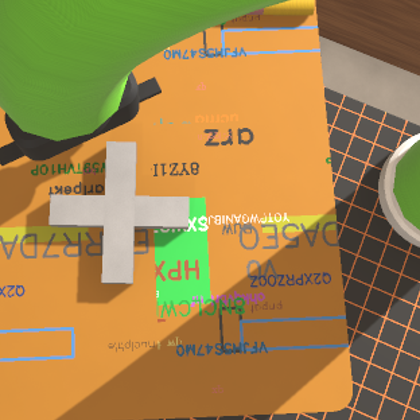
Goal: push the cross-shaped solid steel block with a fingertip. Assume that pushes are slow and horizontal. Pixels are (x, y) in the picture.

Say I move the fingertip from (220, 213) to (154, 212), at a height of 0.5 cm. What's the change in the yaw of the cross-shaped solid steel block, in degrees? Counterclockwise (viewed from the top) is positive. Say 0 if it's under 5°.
0
